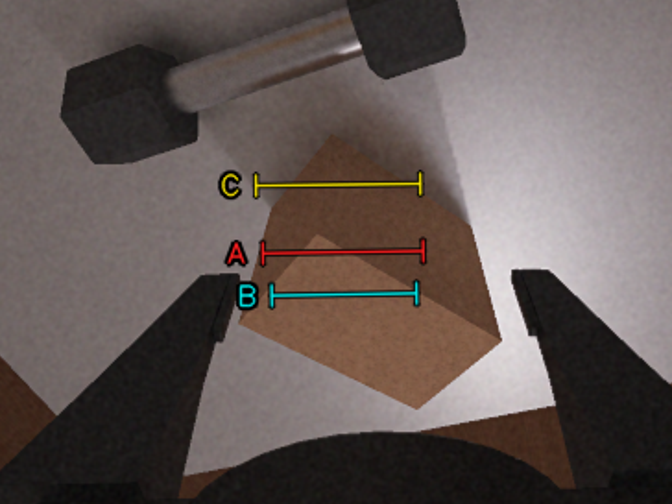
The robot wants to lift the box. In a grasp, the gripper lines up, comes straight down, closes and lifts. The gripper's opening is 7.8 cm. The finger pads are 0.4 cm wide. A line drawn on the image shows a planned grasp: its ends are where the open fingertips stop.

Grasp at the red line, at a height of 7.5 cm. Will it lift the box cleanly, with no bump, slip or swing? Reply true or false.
false
